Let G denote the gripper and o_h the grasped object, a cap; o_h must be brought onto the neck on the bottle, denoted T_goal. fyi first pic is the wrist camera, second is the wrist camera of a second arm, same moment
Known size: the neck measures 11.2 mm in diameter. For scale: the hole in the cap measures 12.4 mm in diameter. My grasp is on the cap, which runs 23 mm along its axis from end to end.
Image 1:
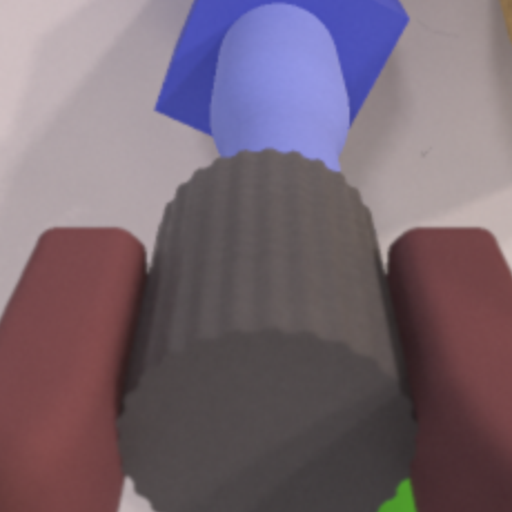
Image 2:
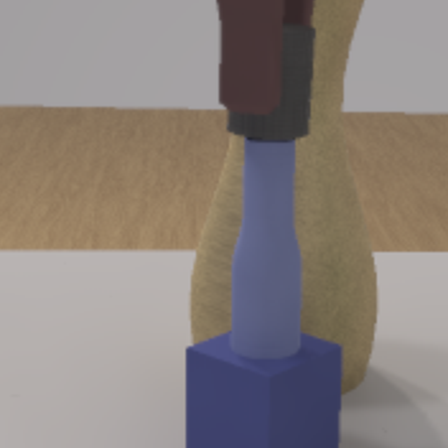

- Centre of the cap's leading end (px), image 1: (266, 250)
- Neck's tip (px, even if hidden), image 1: (284, 242)
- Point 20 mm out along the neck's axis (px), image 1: (289, 395)
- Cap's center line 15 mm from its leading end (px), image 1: (267, 366)
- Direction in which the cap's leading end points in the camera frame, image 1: [0.00, -0.60, 0.80]
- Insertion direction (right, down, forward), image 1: [0.00, -0.57, 0.82]
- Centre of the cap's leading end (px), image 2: (268, 131)
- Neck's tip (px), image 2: (269, 136)
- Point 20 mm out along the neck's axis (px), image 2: (271, 45)
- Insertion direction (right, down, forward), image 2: [-0.04, 0.97, 0.25]
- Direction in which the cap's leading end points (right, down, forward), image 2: [-0.07, 0.96, 0.25]
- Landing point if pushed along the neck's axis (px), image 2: (267, 138)
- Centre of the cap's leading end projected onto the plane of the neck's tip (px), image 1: (266, 242)
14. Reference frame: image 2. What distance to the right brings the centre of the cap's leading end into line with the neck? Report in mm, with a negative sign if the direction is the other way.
+0.4
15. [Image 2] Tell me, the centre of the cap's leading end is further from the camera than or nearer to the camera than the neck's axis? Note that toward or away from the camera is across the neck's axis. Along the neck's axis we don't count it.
Nearer
